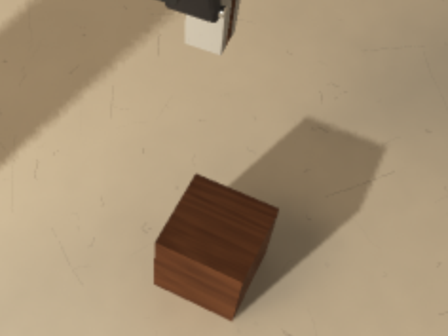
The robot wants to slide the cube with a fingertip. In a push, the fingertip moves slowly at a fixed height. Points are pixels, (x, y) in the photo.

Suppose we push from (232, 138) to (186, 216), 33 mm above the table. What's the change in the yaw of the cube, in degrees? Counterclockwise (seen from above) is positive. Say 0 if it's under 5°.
32

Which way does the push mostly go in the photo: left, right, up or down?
down
